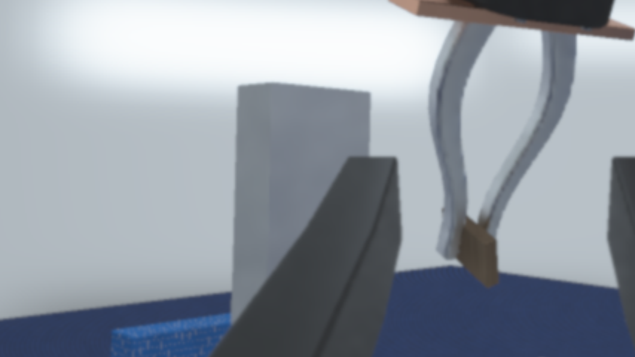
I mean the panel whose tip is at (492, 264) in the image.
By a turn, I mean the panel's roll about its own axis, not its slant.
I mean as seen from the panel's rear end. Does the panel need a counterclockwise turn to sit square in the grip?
Yes
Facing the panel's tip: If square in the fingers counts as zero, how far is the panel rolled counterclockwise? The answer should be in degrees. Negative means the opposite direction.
19
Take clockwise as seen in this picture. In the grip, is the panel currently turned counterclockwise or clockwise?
Counterclockwise
